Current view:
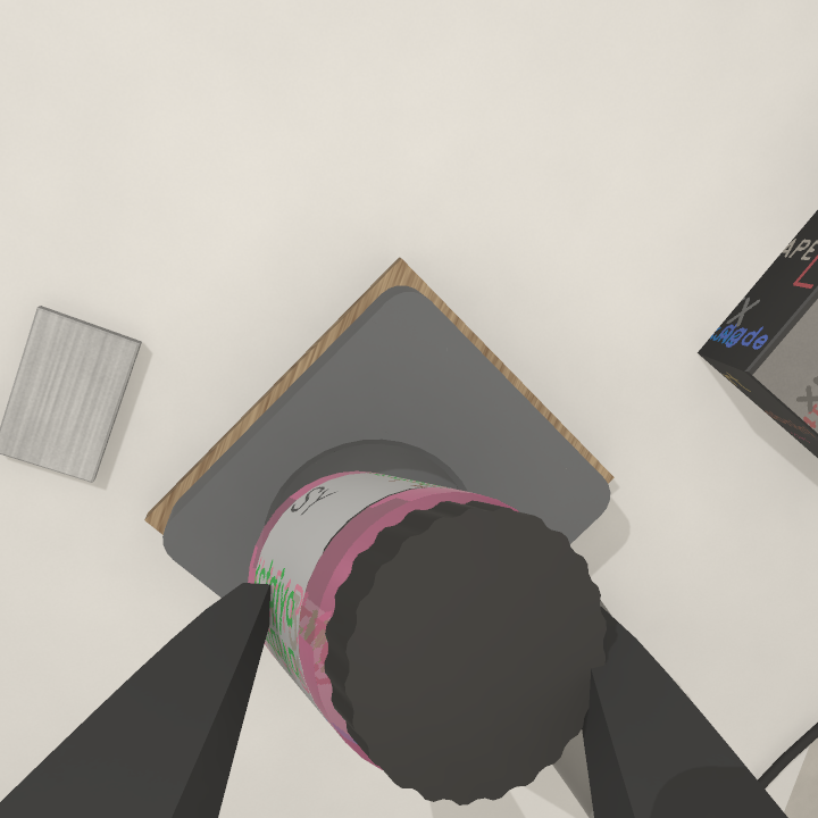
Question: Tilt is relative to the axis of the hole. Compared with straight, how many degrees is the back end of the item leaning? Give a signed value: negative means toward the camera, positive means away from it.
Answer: -12°
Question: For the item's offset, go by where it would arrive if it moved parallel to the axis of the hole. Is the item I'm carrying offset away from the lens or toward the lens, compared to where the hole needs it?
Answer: It's offset toward the lens.
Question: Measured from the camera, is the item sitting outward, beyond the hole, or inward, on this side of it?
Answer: Inward
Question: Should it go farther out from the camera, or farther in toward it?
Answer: Farther out from the camera, 1.8 mm.
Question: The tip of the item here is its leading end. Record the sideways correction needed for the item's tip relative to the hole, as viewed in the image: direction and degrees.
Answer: Right, 17°
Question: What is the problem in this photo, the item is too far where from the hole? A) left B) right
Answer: A
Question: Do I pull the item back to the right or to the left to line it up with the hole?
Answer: right
